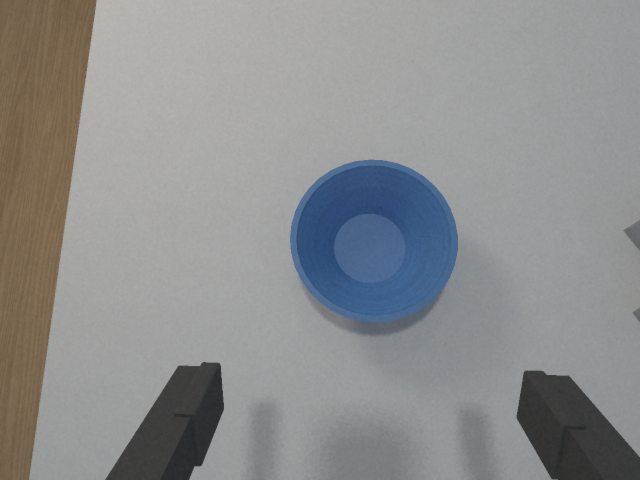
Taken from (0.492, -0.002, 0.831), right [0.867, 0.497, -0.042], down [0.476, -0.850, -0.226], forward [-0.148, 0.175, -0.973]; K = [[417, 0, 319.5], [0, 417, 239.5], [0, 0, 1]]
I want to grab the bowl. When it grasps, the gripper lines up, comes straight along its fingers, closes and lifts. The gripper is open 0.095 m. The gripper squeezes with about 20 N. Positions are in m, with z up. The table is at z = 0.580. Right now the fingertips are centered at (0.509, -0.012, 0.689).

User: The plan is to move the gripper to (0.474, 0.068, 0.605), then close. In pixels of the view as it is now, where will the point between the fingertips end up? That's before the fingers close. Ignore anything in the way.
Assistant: (372, 210)

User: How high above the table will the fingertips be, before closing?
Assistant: 0.025 m

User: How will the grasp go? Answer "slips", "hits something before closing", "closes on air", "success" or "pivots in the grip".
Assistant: success

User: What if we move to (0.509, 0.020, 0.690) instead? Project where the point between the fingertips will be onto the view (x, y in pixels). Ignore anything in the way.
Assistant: (414, 302)

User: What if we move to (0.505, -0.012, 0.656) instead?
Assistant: (353, 374)

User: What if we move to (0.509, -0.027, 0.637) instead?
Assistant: (344, 405)

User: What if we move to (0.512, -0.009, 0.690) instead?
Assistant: (382, 385)

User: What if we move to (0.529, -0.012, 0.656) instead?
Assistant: (407, 406)

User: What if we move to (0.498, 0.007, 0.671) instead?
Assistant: (364, 322)
